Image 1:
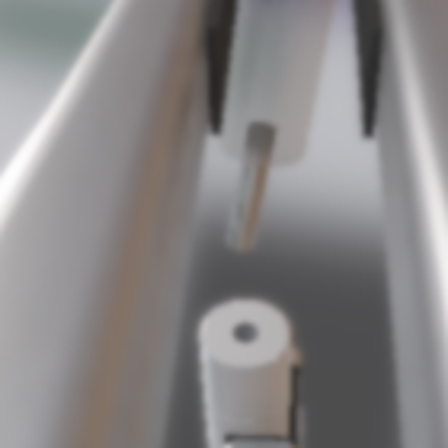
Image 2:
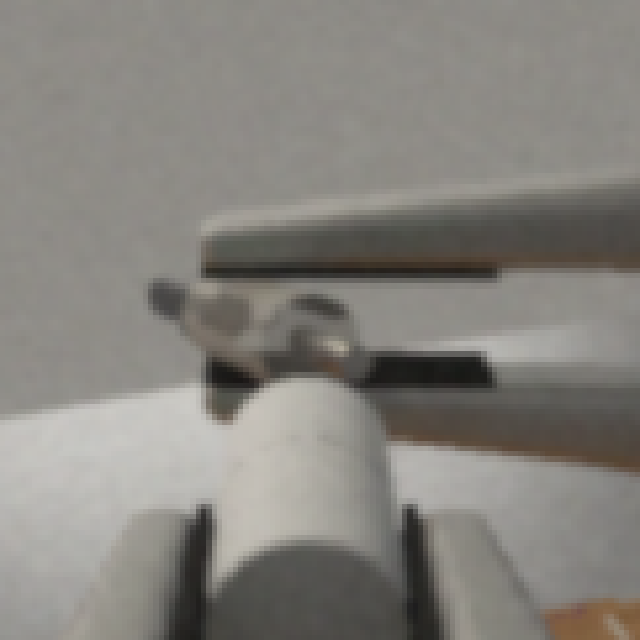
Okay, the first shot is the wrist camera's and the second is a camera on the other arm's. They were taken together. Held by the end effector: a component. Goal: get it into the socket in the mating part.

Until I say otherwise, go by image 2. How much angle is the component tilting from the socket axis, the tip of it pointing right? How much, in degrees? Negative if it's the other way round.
19
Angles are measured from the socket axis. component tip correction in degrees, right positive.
-19
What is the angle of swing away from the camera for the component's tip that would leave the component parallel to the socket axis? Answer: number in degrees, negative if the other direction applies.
8
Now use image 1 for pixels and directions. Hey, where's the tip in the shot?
(240, 244)
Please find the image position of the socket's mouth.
(245, 332)
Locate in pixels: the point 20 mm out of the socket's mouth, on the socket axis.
(244, 250)
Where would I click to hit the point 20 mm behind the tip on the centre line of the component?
(265, 112)
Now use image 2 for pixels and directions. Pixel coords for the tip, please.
(355, 363)
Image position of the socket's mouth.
(307, 452)
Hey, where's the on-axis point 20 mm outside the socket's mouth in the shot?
(307, 384)
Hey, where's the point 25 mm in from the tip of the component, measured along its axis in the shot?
(284, 336)
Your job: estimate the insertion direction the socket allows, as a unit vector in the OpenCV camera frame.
[-0.02, 0.42, -0.91]
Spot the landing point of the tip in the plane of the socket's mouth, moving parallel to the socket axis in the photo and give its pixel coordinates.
(364, 451)
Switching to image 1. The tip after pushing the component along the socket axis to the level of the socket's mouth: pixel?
(242, 357)
